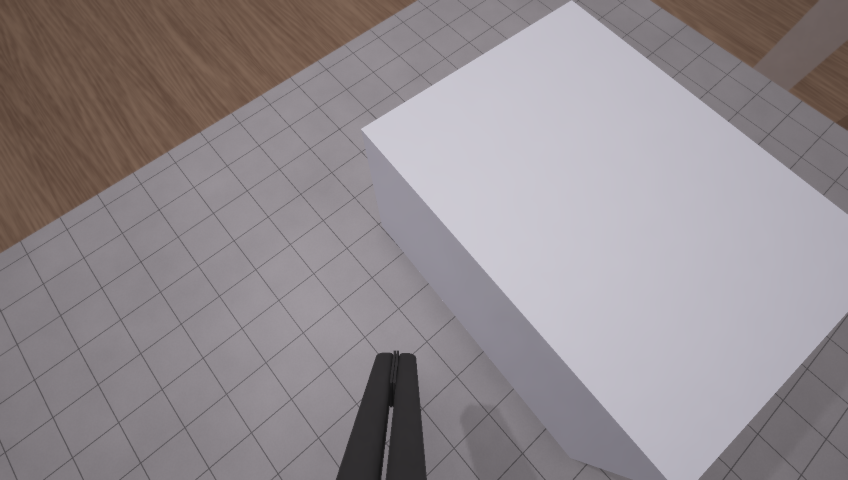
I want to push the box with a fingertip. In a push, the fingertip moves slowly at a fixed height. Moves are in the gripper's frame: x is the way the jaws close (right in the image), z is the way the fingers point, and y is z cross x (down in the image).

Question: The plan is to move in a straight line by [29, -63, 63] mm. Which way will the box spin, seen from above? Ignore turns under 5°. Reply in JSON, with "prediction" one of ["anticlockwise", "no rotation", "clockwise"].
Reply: {"prediction": "clockwise"}
